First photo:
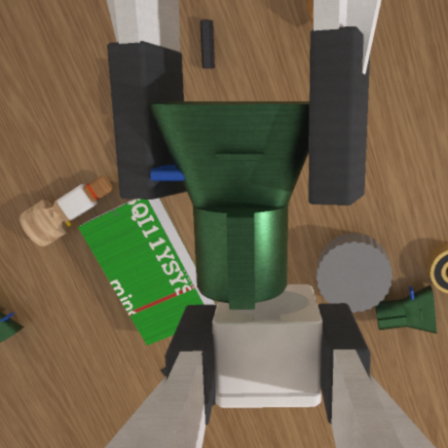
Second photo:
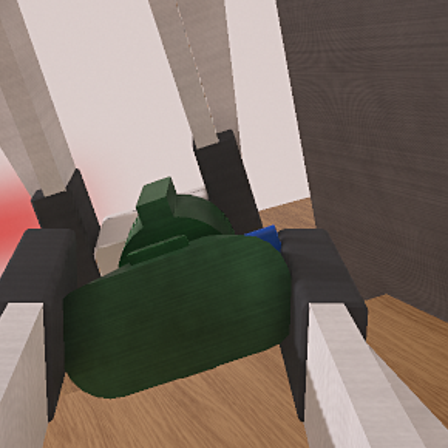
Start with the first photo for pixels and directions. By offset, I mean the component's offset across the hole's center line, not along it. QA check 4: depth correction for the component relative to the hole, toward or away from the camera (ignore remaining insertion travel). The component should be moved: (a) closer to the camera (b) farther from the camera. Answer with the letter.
b
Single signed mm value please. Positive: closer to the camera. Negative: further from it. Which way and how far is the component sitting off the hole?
15.0
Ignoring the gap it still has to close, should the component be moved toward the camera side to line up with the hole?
No
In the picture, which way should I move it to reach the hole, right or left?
right
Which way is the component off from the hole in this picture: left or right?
left
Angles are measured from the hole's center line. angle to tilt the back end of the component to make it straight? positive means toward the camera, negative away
-5°
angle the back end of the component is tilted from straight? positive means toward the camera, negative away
+5°
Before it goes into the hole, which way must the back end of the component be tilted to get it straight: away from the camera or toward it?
The back end must be tilted 5° away from the camera.
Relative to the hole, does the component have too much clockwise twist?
No.
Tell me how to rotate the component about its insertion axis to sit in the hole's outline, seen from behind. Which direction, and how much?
Clockwise, 2 degrees
